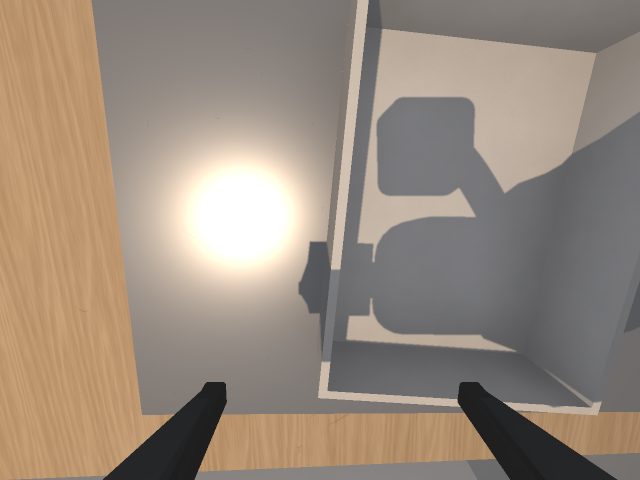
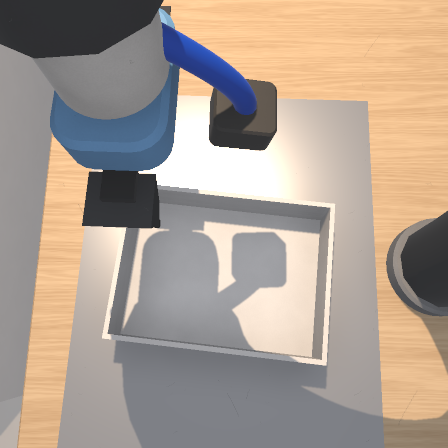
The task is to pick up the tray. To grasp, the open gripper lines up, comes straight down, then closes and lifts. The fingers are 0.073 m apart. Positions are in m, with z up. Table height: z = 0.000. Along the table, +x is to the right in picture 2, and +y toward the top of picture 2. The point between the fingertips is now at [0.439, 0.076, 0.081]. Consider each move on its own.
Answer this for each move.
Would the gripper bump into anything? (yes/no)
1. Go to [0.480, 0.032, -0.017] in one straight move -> yes
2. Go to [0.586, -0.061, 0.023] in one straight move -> yes
